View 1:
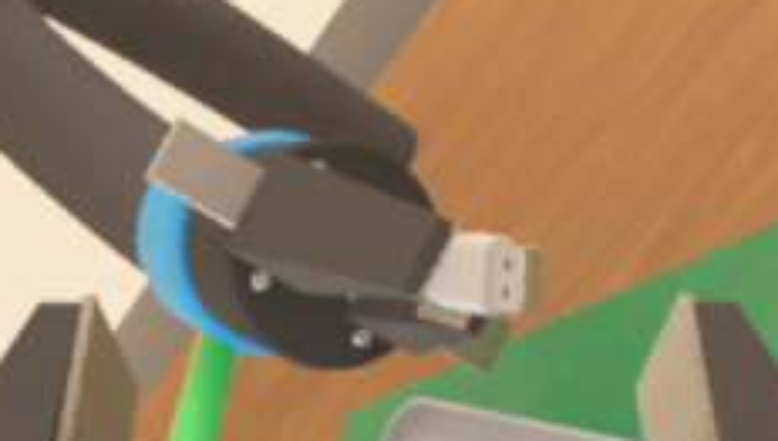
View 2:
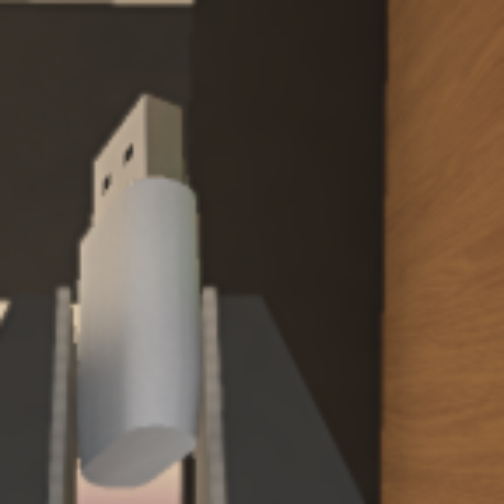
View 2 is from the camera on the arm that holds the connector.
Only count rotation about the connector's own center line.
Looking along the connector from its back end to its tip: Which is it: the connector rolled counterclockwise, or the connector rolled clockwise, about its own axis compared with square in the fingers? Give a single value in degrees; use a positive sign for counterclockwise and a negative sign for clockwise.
-28
